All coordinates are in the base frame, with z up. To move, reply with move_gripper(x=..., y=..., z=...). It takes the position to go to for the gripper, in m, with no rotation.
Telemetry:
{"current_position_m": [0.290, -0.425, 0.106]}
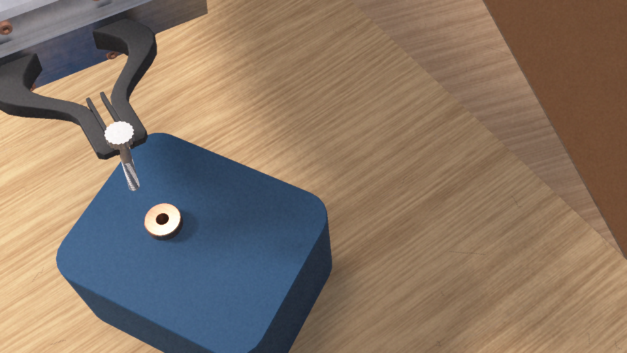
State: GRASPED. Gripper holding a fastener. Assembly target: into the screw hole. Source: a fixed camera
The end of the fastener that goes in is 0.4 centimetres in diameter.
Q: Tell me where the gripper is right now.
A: [0.290, -0.425, 0.106]
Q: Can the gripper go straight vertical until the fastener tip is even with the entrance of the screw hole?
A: move_gripper(x=0.290, y=-0.425, z=0.077)
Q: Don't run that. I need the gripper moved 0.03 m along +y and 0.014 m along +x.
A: move_gripper(x=0.304, y=-0.395, z=0.106)
